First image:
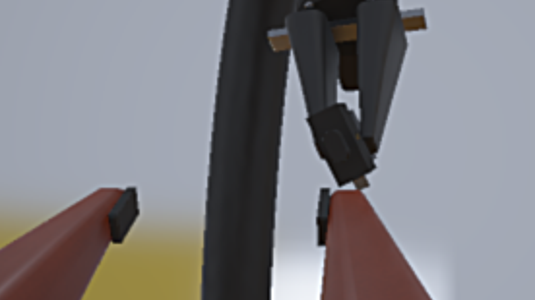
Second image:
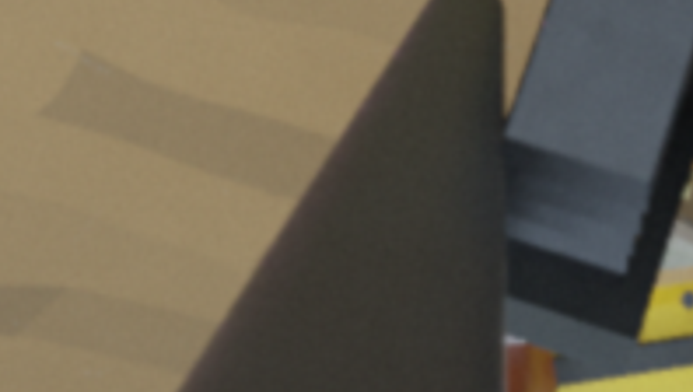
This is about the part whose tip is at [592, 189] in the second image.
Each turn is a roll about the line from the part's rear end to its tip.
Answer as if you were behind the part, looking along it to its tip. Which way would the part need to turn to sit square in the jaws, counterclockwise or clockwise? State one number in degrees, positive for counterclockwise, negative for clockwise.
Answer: 19

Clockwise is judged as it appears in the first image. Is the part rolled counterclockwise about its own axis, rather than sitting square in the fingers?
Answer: Yes

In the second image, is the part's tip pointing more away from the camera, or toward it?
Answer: Away

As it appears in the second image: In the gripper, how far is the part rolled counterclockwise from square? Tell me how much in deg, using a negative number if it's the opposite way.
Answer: -19
